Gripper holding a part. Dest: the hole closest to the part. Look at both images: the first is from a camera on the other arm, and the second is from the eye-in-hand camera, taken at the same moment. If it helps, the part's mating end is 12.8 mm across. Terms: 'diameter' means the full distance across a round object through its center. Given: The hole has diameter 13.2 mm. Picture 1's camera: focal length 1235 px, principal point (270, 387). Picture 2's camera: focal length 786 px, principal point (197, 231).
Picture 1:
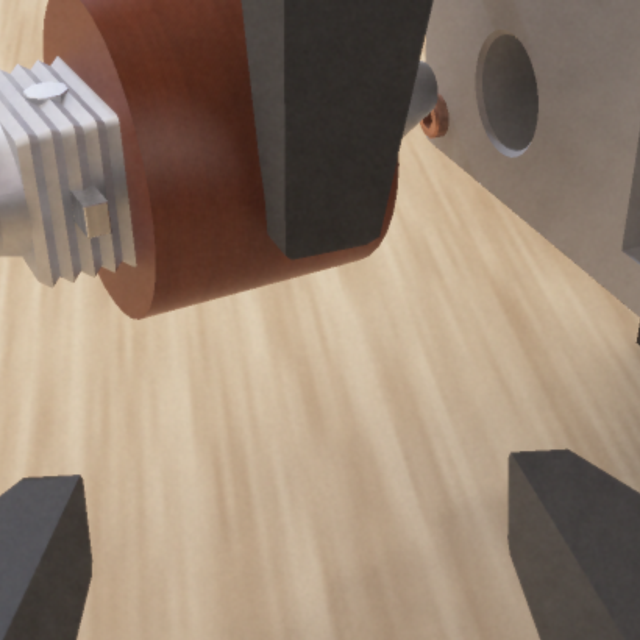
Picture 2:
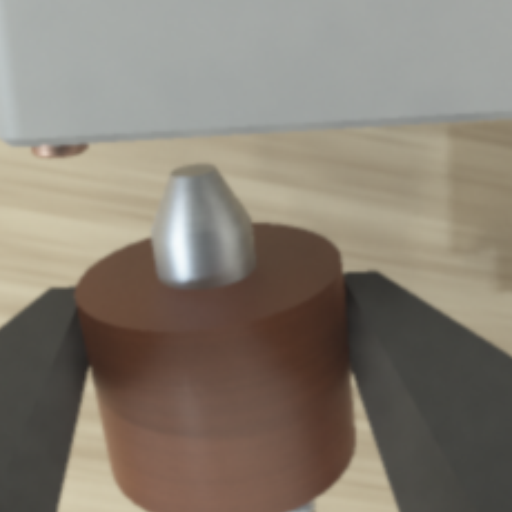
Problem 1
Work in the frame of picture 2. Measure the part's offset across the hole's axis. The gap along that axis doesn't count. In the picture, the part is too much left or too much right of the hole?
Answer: Too much left

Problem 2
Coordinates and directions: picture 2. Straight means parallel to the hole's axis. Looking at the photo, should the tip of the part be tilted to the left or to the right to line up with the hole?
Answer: To the right.

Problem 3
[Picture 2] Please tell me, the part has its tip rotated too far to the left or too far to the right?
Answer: Too far to the left.

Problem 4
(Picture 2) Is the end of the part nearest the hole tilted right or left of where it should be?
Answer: left

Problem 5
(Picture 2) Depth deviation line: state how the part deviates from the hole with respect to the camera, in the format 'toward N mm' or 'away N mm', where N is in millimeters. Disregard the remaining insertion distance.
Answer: toward 1.3 mm
